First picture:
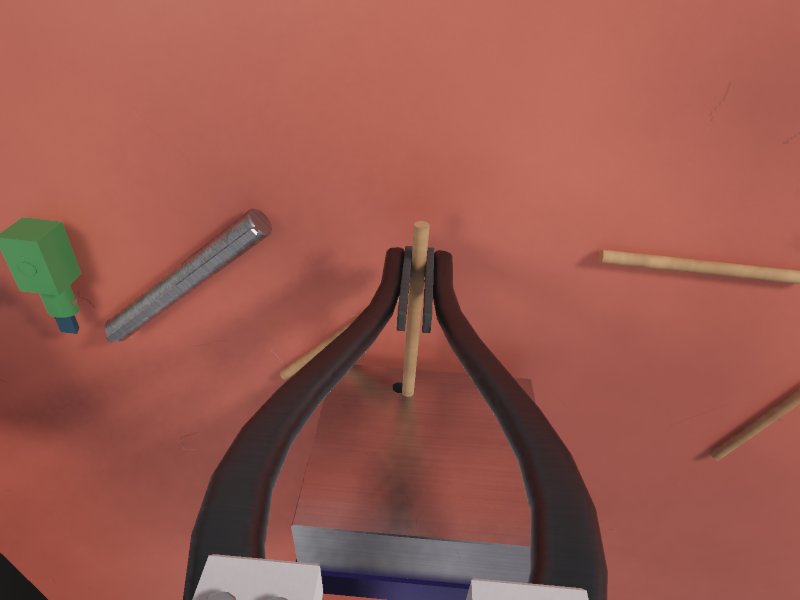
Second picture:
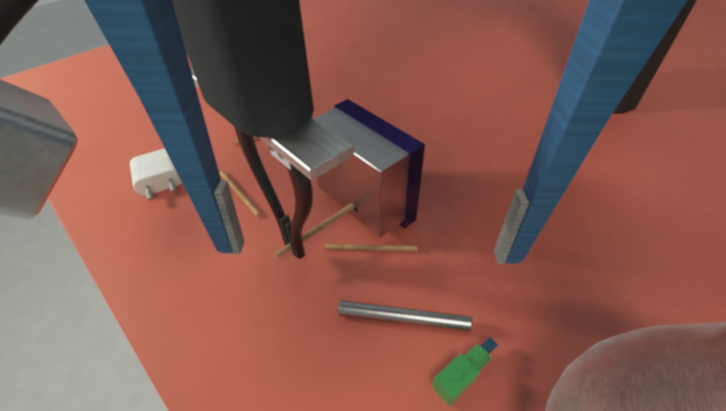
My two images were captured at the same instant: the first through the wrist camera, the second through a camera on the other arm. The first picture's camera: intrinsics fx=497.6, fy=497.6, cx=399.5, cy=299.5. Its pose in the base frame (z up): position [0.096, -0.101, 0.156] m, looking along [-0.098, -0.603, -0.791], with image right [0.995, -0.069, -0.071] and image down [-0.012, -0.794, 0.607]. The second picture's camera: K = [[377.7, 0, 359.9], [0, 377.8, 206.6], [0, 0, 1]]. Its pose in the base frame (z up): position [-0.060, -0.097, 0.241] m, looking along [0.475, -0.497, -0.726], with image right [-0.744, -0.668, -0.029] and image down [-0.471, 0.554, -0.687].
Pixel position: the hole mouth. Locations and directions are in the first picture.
(399, 387)

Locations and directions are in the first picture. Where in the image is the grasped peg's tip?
(407, 392)

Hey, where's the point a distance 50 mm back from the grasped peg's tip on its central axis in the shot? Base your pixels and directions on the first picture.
(417, 279)

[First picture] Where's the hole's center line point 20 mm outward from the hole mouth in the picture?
(401, 347)

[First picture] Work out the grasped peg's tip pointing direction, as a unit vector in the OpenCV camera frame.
[-0.05, 0.79, 0.61]

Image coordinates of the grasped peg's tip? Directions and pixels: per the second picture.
(352, 205)

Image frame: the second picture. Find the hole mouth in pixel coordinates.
(355, 209)

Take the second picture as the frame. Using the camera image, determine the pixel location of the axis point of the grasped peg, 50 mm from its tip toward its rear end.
(298, 241)

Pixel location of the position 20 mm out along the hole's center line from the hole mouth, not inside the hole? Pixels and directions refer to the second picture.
(335, 223)

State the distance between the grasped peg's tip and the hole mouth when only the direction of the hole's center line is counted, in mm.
0.1 mm

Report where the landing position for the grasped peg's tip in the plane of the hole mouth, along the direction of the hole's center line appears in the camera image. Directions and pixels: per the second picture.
(352, 205)

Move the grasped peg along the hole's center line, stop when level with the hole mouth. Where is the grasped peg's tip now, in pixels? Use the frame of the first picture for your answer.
(407, 392)

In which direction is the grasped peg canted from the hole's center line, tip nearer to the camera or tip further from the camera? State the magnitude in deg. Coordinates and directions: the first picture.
0°

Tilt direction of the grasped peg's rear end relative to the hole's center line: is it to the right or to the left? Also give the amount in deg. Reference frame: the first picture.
0°

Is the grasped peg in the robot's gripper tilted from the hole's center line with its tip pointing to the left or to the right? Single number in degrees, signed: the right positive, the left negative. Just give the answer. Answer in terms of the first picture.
0

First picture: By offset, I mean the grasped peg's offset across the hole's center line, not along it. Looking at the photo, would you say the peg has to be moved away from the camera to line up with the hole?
Yes

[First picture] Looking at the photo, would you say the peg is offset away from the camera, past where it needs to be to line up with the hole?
No

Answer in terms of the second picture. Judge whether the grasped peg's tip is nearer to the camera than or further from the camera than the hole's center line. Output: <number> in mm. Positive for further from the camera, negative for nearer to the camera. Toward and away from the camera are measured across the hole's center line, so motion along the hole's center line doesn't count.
0.3
